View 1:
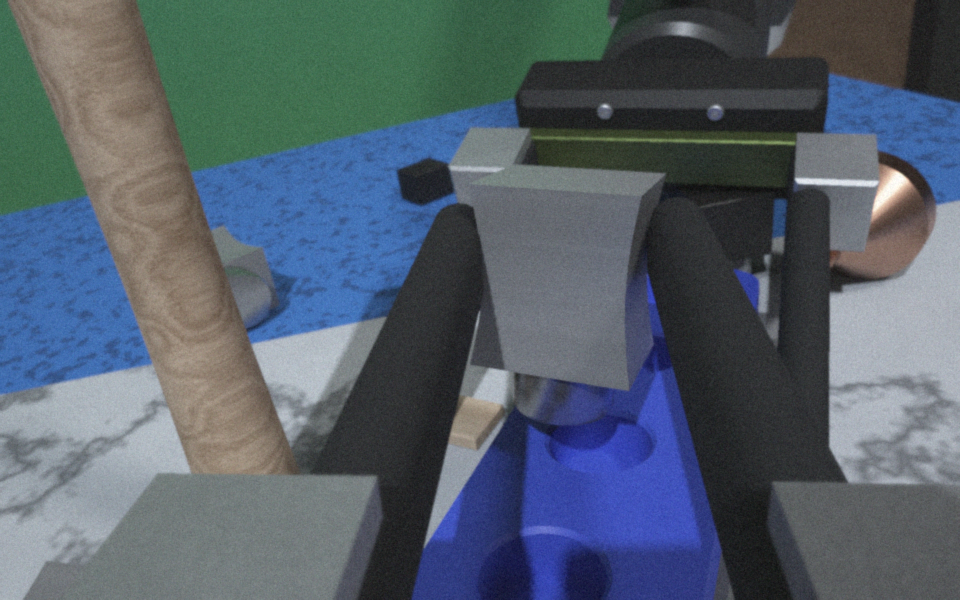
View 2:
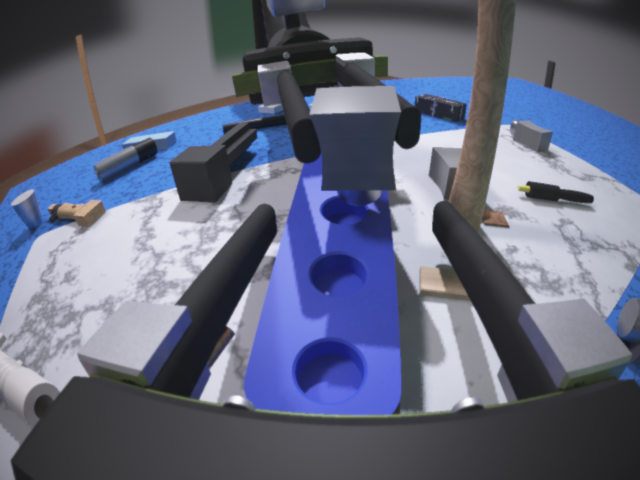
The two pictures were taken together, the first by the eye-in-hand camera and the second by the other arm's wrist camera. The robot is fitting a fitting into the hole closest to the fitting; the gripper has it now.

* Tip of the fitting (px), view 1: [562, 402]
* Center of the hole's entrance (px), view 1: [599, 438]
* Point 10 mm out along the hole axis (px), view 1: [598, 399]
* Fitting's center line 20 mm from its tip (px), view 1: [565, 314]
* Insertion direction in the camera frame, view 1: [0.10, 0.91, 0.40]
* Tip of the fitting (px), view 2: [359, 191]
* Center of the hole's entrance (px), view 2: [344, 208]
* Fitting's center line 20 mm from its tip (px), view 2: [358, 156]
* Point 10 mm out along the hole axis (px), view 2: [344, 192]
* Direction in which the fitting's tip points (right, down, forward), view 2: [0.11, 0.64, 0.76]
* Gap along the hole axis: 9 mm
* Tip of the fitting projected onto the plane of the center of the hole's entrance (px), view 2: [358, 206]
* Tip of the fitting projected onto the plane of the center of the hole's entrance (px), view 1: [565, 439]

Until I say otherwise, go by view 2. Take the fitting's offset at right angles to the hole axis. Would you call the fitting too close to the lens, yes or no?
No

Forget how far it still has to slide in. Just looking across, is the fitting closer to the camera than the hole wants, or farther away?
farther away

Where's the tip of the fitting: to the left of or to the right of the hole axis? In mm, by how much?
Right, 7 mm

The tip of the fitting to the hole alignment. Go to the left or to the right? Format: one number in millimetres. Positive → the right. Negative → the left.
-7

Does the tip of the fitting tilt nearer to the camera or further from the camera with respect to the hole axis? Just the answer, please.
Further

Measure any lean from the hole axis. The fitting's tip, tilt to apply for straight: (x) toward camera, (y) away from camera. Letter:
x

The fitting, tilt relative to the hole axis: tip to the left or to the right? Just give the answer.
Right
